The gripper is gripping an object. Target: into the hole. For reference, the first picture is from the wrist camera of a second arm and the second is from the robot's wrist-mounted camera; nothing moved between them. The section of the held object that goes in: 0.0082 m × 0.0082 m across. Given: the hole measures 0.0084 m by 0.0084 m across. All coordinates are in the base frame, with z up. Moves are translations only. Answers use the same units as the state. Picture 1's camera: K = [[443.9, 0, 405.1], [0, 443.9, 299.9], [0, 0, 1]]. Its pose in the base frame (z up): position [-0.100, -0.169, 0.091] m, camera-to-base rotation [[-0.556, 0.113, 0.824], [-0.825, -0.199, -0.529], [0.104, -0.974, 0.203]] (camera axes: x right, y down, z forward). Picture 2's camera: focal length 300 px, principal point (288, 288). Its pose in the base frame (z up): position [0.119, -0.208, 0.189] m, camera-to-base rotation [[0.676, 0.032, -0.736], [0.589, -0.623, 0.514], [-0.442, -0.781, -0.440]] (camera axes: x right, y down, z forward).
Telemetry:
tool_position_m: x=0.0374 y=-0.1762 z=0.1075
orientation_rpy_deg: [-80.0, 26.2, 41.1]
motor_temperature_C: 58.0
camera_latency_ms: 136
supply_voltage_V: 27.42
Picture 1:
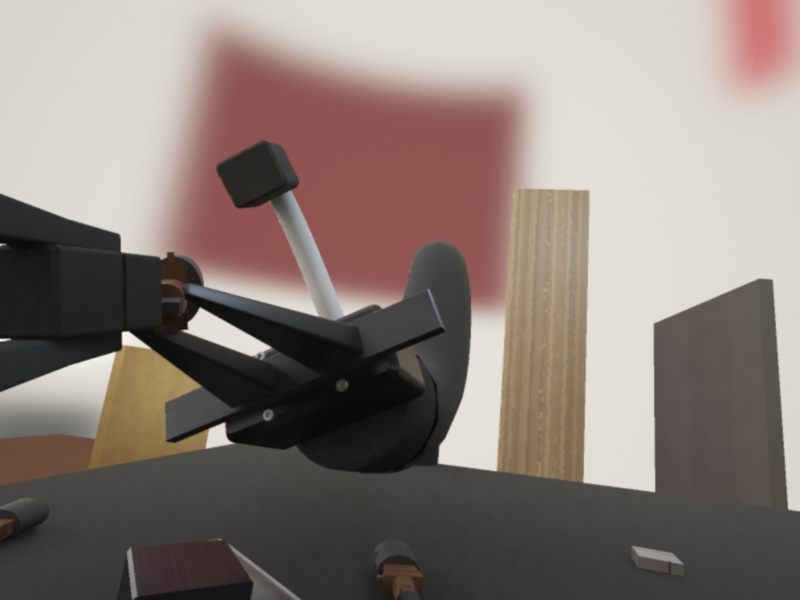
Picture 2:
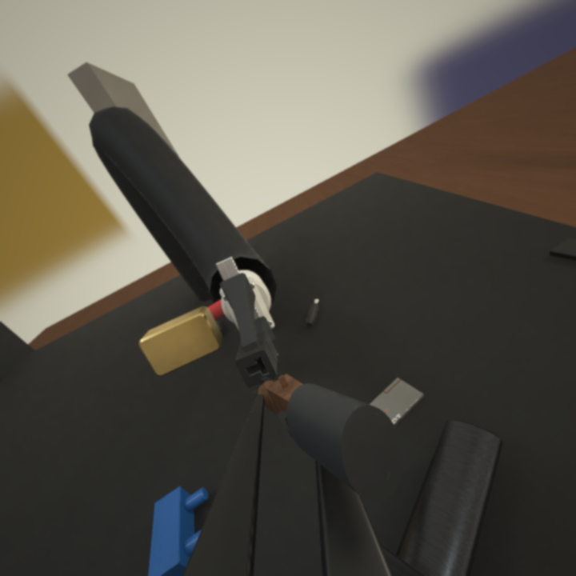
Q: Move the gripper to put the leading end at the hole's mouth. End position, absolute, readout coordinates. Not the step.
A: x=0.0268 y=-0.1690 z=0.1086

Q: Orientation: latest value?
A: [-80.0, 26.2, 41.1]
